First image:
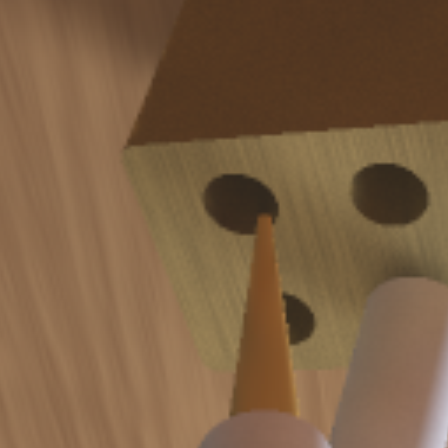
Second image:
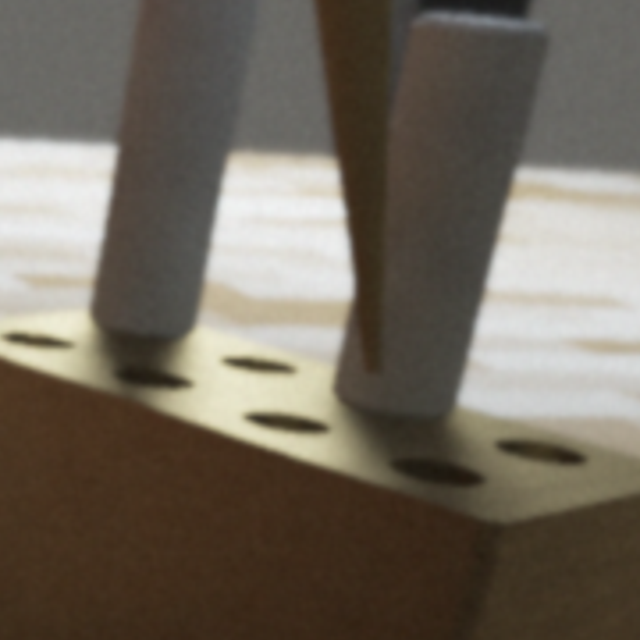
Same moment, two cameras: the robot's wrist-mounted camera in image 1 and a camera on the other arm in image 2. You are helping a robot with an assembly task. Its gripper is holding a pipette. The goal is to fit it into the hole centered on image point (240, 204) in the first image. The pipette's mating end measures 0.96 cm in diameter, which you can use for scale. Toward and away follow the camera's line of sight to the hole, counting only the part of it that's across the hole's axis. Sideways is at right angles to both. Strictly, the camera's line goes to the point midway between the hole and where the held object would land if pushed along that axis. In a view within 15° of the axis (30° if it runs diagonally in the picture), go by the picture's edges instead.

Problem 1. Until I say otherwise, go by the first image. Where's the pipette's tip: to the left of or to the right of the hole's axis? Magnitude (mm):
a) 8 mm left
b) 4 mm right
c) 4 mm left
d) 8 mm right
b
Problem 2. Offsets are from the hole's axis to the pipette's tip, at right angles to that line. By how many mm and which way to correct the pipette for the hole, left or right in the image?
4 mm left
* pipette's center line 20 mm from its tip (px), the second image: (363, 197)
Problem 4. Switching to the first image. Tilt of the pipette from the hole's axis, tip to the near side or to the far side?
far side
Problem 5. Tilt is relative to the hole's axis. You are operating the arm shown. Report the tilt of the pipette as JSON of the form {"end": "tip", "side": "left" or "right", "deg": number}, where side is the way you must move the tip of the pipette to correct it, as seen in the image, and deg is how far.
{"end": "tip", "side": "right", "deg": 10}
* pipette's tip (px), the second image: (373, 372)
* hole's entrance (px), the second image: (437, 472)
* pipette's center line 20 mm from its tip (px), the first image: (264, 306)
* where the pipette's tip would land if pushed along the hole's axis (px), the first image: (281, 168)
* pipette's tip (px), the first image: (264, 220)
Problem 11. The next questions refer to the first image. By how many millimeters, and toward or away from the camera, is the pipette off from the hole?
9 mm toward the camera.
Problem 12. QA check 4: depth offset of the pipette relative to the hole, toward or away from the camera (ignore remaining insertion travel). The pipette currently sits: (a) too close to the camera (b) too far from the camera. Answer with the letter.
a
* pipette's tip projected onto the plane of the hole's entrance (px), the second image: (352, 459)
